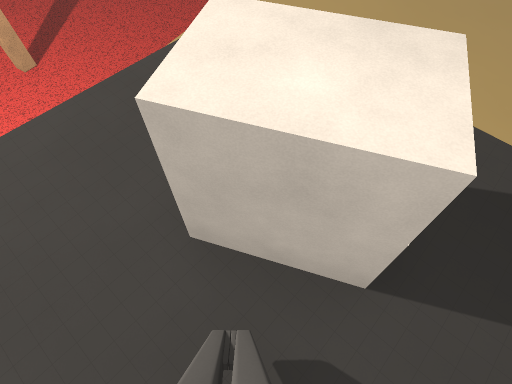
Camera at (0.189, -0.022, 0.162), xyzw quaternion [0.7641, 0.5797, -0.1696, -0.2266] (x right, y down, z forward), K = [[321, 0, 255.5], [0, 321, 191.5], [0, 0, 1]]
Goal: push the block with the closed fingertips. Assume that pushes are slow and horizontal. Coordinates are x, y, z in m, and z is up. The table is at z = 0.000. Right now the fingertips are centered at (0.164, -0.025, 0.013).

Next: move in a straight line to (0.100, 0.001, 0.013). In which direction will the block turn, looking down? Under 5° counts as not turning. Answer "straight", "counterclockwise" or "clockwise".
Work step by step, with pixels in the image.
The push goes from (231, 333) to (251, 198).
In the image, it goes mostly up.
The center of mass is at (298, 157). Projected to the push's height, it's at (290, 198).
The push's line passes left of the center of mass.
Pushing up, left of the center of mass, turns it clockwise.
Answer: clockwise

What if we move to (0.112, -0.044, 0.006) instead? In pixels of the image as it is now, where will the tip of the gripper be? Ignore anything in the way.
(175, 244)

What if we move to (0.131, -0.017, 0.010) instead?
(231, 262)

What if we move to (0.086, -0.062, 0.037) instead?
(115, 178)

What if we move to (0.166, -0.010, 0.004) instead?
(265, 333)
